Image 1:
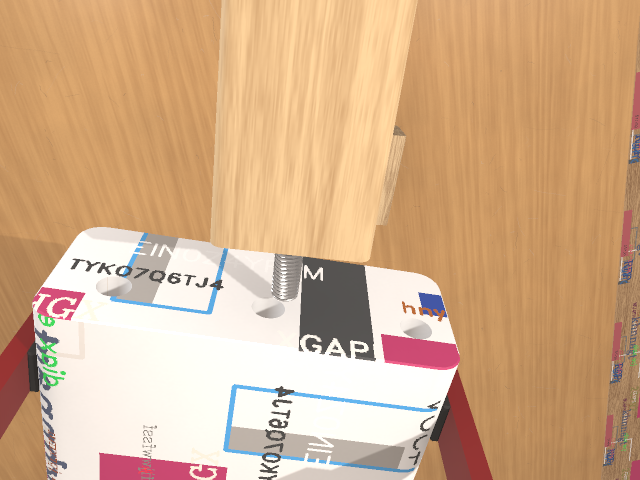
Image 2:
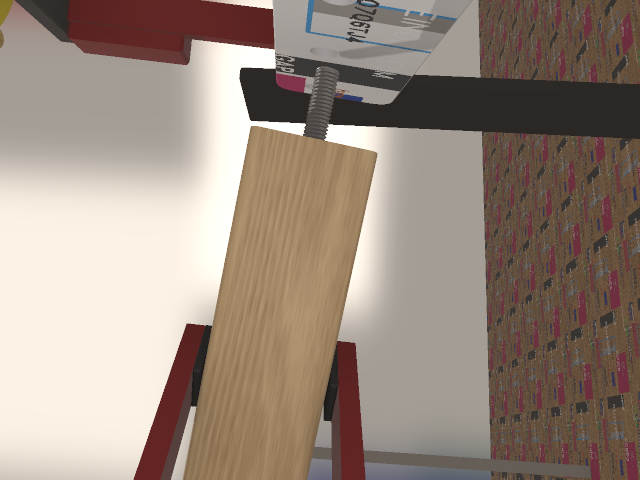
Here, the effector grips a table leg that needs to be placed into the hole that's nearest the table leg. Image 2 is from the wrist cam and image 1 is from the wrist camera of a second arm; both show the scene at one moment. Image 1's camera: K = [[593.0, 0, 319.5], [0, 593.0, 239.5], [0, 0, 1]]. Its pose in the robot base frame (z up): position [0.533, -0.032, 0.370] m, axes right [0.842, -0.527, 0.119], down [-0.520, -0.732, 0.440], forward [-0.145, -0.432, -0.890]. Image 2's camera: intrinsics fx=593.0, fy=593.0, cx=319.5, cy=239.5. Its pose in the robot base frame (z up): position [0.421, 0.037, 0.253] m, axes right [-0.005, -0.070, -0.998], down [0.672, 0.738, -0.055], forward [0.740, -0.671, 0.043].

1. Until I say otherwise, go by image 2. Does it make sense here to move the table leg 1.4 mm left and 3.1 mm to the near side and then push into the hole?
No. Swing the table leg's rear end 3° right and 3° to the far side, pivoting on its tip. Then make that move, and slide it straight in.
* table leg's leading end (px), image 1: (284, 293)
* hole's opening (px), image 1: (268, 307)
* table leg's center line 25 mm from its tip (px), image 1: (296, 193)
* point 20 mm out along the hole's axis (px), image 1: (281, 228)
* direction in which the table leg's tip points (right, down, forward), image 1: [-0.12, 0.83, 0.55]
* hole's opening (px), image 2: (324, 52)
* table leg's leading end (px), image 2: (328, 70)
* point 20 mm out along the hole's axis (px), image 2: (312, 134)
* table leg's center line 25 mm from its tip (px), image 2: (307, 168)
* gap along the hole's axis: 3.3 mm
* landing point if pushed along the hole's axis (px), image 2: (329, 57)
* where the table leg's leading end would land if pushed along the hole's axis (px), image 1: (282, 305)
